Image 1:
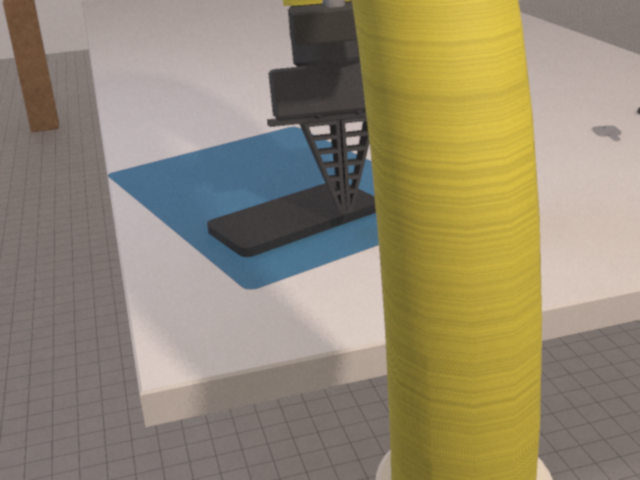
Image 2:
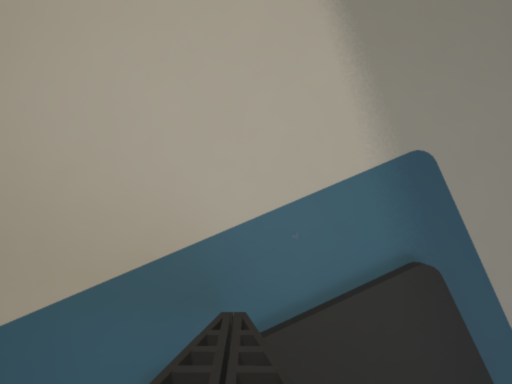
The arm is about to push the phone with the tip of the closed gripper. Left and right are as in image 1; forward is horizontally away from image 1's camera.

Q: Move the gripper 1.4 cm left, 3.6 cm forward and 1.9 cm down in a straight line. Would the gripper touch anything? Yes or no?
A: Yes
